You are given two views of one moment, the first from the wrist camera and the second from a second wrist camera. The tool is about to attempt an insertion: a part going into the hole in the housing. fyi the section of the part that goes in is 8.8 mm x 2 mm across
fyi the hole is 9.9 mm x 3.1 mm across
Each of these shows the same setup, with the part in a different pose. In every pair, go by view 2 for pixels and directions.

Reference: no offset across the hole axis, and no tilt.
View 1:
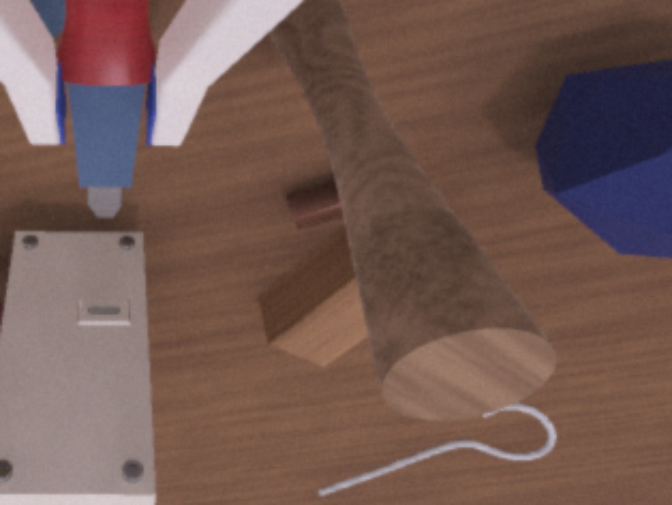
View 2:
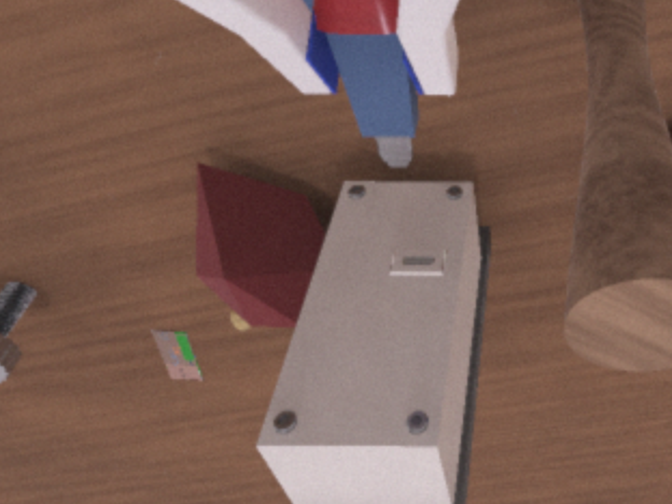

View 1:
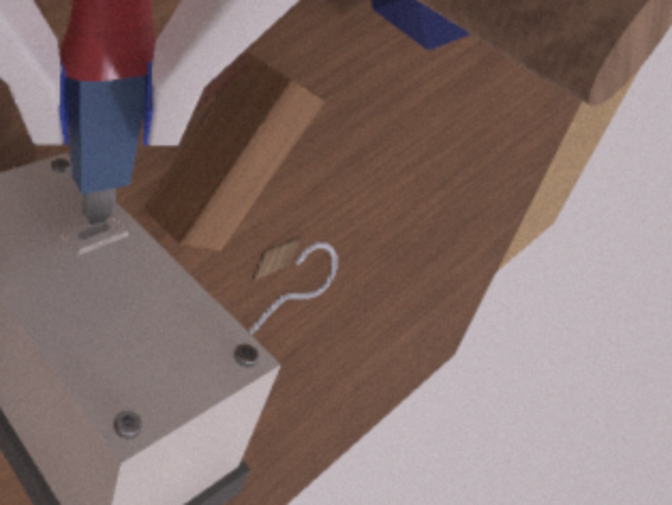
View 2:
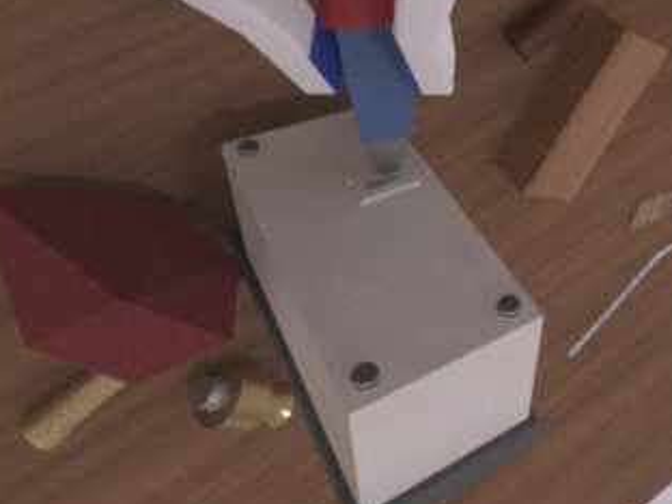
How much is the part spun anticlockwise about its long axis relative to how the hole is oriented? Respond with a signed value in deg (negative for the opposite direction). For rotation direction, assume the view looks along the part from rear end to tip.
-13.6
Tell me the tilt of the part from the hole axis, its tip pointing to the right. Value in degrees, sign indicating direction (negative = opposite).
2.7
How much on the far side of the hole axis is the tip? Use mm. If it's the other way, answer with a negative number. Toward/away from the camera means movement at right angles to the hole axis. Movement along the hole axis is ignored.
3.0
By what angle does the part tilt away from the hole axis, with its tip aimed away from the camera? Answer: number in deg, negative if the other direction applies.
-1.5
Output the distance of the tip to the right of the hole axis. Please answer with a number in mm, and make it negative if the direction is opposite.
1.6
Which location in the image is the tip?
(389, 171)
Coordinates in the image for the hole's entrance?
(383, 180)
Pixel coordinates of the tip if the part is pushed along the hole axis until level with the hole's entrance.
(389, 172)

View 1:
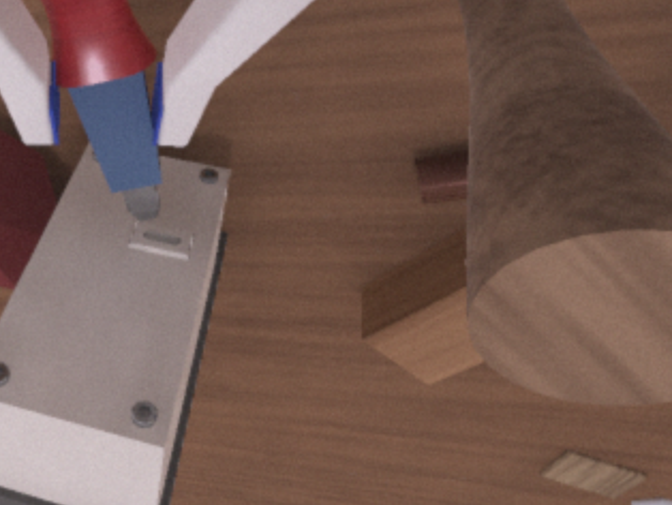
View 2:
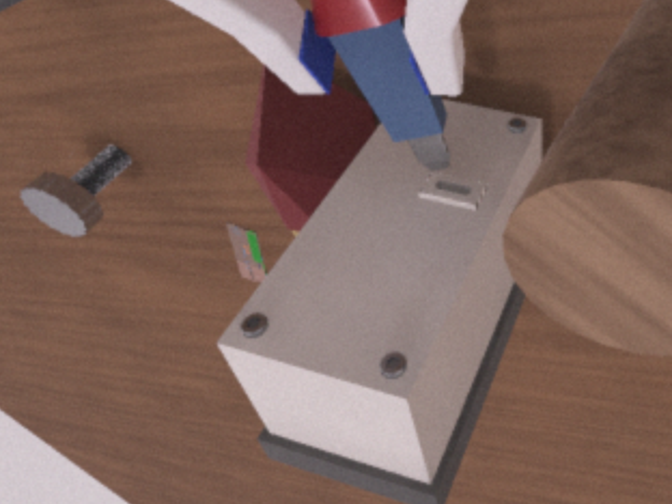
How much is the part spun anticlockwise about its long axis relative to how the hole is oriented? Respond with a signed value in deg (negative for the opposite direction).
16.1
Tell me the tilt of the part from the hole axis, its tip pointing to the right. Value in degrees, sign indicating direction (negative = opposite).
13.4
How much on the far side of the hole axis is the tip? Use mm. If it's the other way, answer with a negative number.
4.5
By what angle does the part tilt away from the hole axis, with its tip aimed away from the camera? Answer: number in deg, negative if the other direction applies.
-7.4
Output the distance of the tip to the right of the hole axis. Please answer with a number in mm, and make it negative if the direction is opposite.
-2.7
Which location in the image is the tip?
(439, 168)
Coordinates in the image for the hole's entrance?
(453, 187)
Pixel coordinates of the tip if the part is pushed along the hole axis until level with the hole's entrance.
(440, 176)

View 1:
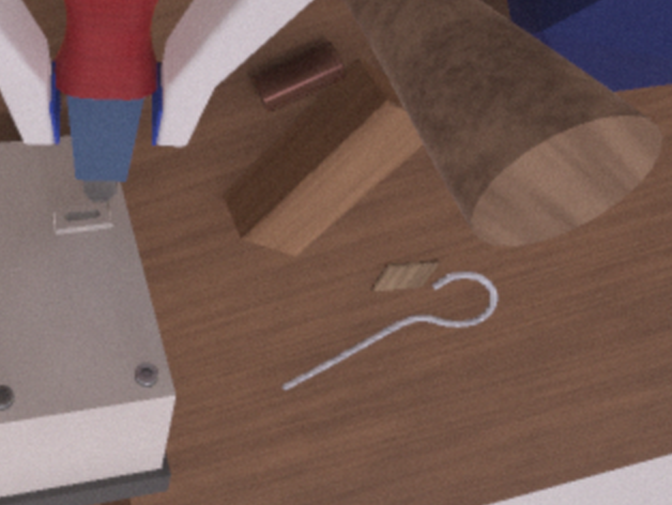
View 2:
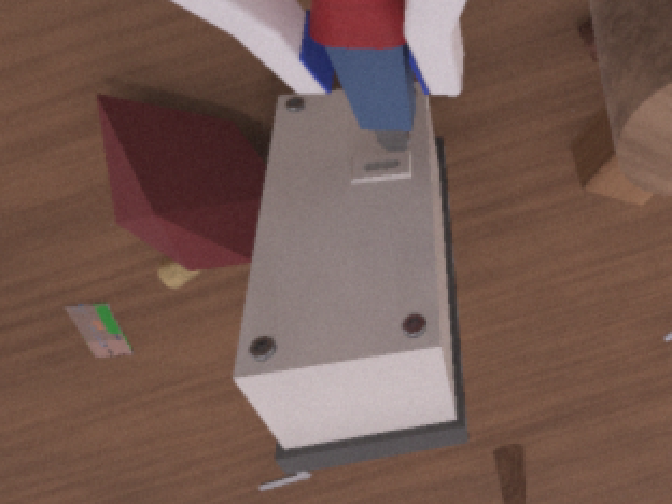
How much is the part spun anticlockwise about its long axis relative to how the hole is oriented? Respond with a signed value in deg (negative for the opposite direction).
-10.3
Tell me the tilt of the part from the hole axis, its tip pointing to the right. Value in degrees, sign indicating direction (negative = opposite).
0.9
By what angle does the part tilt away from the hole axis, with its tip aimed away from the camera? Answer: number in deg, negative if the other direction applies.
5.7
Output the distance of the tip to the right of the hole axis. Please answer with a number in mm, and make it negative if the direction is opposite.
4.7
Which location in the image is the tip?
(396, 150)
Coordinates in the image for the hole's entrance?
(381, 165)
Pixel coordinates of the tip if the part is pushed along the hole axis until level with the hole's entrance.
(399, 162)
